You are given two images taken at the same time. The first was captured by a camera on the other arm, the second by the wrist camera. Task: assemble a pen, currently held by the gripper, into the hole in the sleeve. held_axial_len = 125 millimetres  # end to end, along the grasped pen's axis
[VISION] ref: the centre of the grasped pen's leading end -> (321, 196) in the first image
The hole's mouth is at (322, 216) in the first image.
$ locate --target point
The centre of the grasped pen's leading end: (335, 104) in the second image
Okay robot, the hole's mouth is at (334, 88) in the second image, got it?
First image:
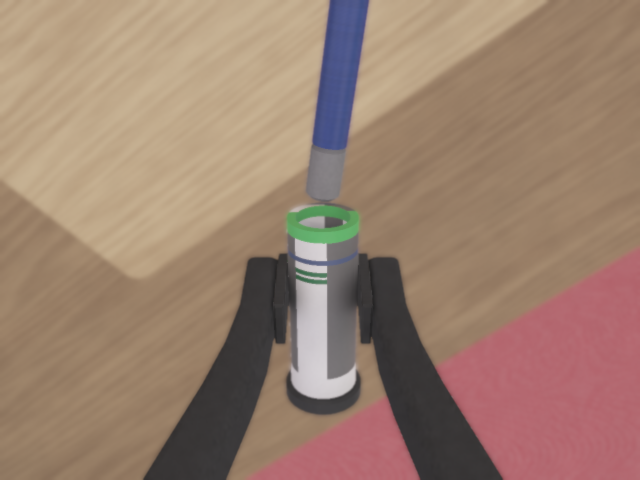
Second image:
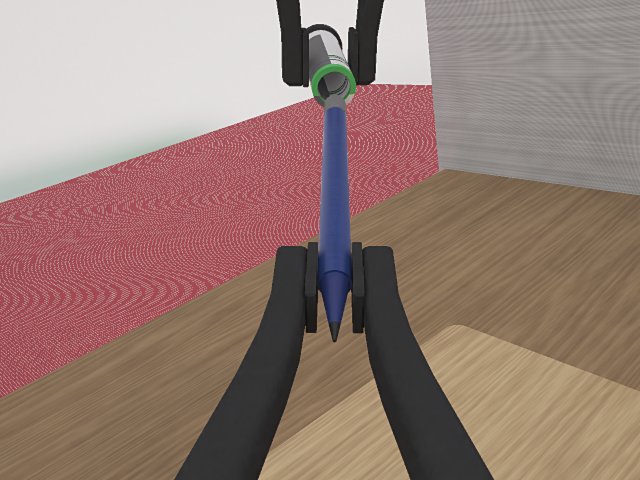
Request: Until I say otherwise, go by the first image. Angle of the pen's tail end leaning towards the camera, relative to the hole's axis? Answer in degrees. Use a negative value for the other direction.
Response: 1
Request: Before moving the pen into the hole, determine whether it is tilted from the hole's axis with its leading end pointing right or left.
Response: left
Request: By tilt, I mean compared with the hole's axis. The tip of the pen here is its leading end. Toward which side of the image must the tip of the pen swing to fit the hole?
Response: Right
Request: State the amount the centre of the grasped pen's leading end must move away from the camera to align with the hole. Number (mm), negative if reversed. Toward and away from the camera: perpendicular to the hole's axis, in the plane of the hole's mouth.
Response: -5
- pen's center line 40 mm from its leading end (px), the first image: (348, 9)
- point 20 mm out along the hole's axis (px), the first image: (322, 127)
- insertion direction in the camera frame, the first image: [0.00, 0.90, 0.44]
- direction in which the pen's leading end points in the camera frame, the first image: [-0.13, 0.88, 0.45]
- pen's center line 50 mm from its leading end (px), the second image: (334, 167)
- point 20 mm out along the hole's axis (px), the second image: (341, 109)
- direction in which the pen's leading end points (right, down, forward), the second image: [0.02, -0.56, 0.83]
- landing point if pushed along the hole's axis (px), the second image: (334, 101)
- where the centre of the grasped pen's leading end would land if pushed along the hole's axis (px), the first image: (321, 207)
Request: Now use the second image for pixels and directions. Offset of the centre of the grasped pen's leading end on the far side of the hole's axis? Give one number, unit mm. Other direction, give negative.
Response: 5
